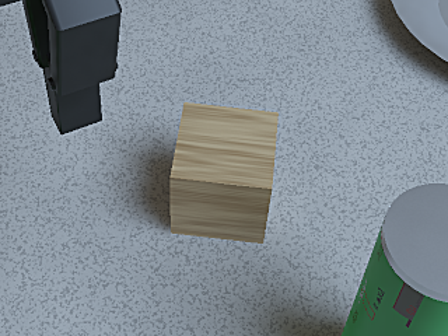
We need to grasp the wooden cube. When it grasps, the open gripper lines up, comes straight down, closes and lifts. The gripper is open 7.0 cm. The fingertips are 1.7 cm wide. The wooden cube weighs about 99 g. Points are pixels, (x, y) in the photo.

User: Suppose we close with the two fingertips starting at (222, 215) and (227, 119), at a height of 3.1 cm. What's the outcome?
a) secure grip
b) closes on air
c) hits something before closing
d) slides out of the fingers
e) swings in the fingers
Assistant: a
